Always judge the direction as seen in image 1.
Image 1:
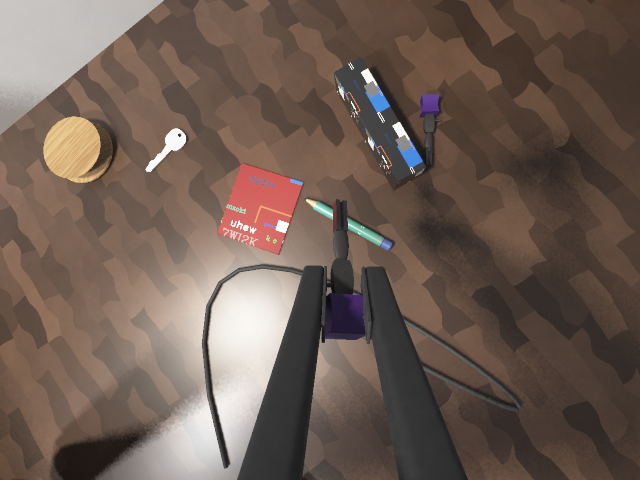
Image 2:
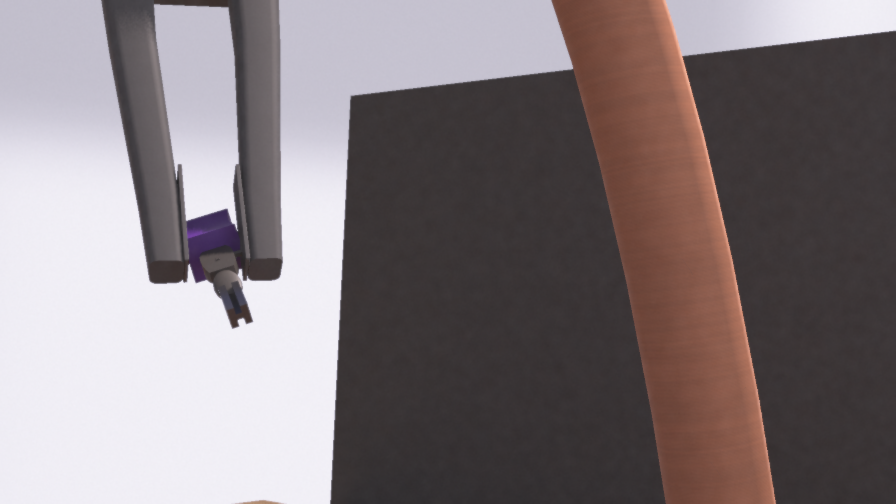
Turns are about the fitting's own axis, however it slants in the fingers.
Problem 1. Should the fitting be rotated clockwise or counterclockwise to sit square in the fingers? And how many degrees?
counterclockwise, 17.0°

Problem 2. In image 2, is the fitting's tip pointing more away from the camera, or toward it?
toward

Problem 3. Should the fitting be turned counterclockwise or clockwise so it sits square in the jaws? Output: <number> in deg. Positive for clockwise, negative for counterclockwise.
-17.0
